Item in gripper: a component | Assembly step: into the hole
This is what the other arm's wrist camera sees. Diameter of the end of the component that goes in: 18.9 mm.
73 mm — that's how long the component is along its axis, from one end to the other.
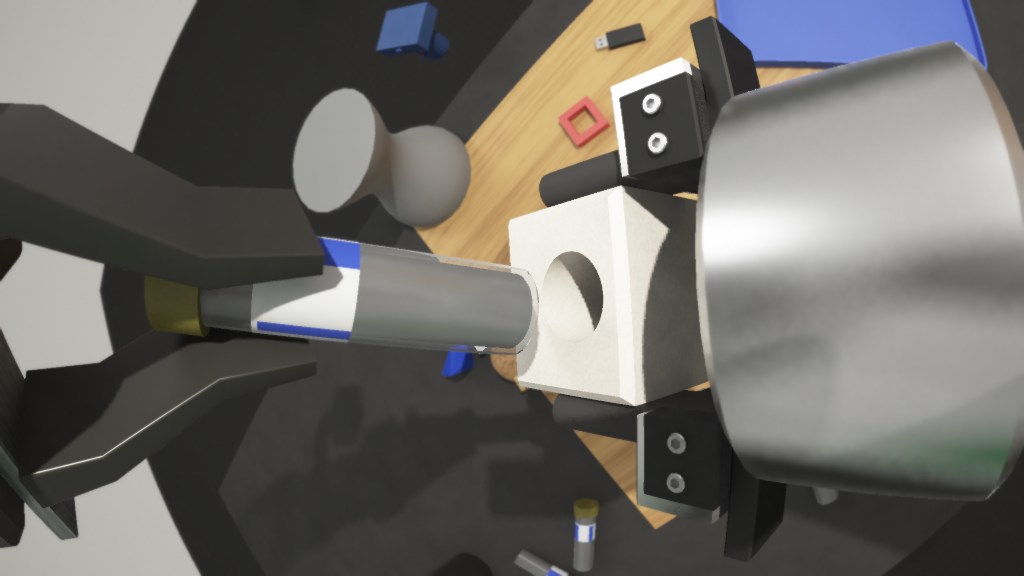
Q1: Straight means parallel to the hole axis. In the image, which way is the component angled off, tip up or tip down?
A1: Tip down
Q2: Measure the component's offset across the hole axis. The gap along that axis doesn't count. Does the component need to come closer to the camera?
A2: Yes.
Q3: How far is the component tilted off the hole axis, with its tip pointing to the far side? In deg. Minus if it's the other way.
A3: -7
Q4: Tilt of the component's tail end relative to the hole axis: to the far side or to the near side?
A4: far side
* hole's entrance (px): (570, 297)
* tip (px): (519, 311)
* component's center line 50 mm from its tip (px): (278, 283)
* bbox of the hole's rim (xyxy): [542, 251, 603, 342]
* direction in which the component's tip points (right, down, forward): [0.89, 0.12, 0.44]
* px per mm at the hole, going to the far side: 3.0
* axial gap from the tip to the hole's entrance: 11 mm
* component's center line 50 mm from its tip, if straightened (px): (278, 327)
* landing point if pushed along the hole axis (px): (558, 308)
